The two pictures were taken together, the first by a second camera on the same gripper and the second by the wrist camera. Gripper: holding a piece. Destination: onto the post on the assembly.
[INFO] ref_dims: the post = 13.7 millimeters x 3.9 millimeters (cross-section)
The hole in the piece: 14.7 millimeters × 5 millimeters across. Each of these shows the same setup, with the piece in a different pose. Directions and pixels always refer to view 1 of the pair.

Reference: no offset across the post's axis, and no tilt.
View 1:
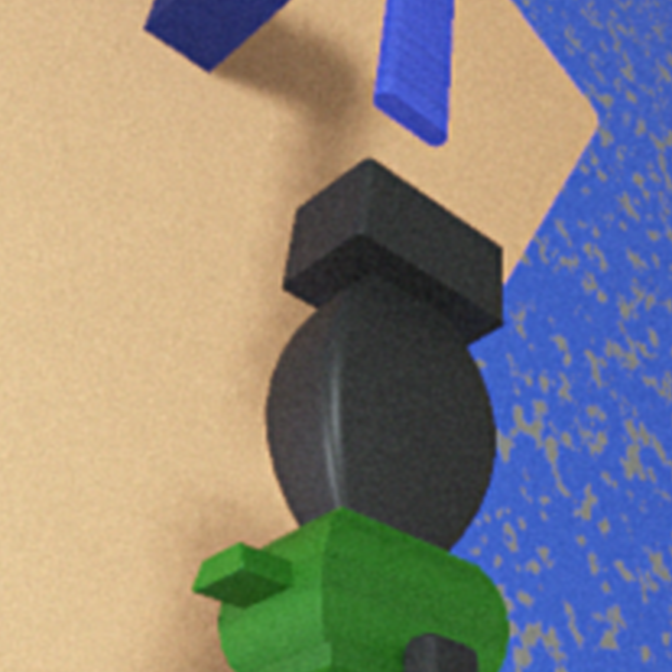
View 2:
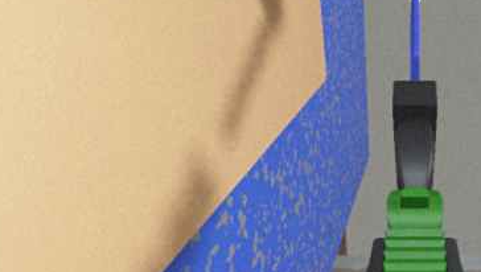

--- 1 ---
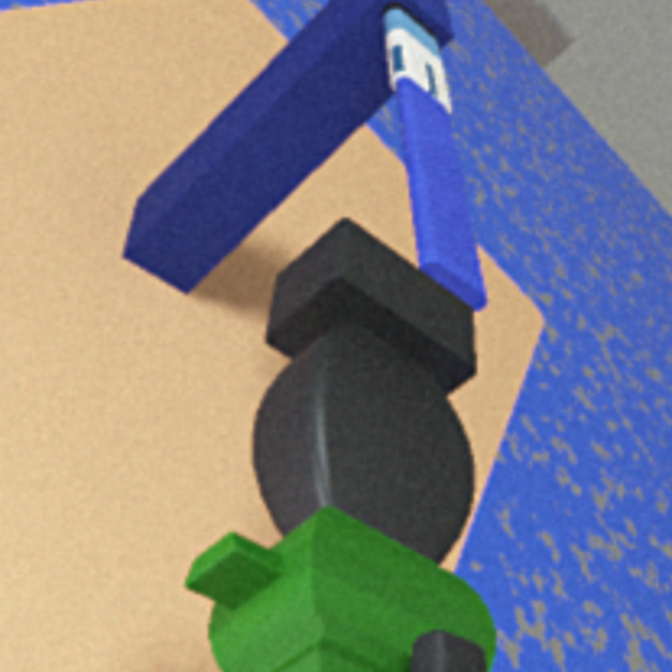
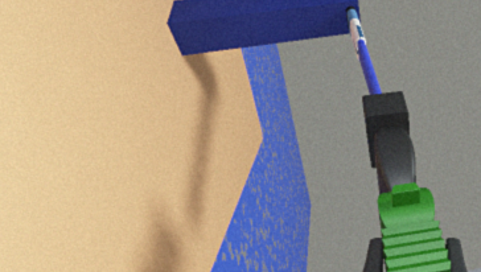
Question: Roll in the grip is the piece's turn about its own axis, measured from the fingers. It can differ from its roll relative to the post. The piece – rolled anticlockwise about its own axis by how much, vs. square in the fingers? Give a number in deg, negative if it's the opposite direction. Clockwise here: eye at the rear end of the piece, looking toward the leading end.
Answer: 1.0
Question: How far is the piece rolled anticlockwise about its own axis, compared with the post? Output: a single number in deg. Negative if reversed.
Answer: 0.4
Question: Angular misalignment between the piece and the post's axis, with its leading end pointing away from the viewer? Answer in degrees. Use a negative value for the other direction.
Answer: -1.0
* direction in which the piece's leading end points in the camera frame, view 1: [-0.09, -0.57, 0.82]

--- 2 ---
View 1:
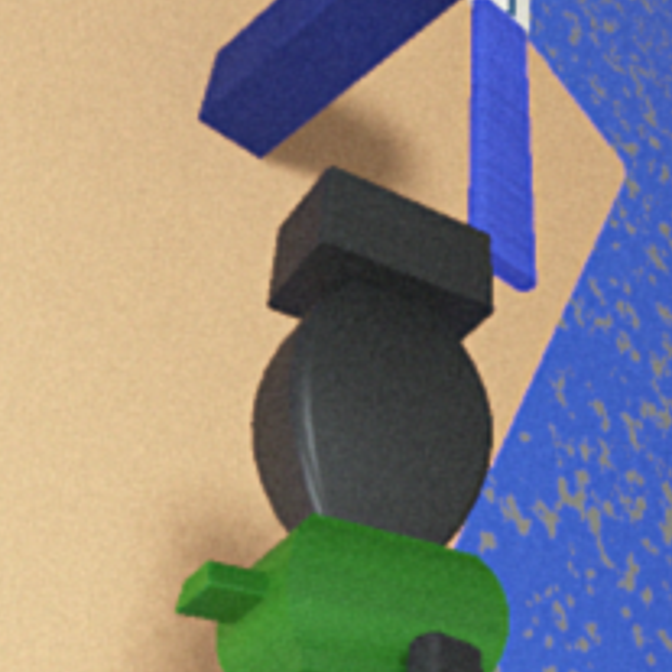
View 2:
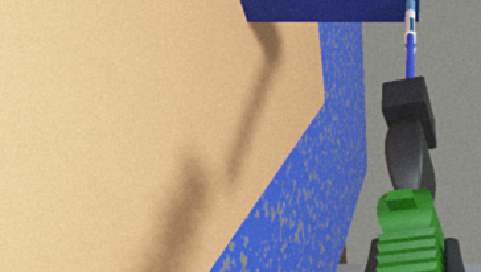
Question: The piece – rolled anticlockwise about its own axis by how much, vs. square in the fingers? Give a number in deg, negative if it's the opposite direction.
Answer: 11.5
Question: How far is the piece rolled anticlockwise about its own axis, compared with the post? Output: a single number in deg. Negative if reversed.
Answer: 11.6
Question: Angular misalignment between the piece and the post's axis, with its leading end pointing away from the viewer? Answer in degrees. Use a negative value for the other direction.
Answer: 0.2
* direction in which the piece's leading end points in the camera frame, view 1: [-0.06, -0.72, 0.69]
